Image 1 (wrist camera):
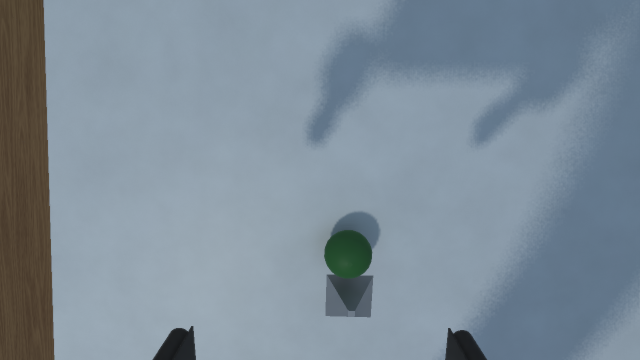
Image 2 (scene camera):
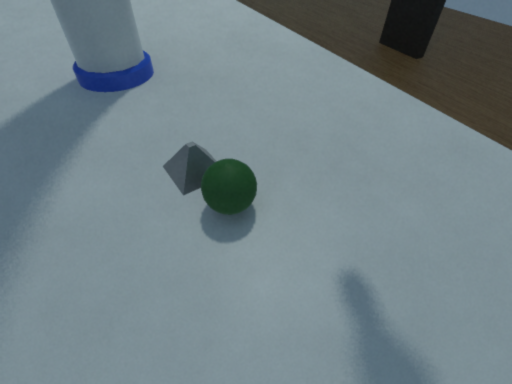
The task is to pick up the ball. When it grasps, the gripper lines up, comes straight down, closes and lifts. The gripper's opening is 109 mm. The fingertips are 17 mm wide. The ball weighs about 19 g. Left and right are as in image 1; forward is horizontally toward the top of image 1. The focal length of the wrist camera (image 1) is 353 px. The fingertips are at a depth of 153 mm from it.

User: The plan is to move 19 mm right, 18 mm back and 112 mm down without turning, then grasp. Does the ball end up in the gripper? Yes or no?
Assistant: No

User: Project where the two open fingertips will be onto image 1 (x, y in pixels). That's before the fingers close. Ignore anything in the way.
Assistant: (274, 264) and (419, 265)
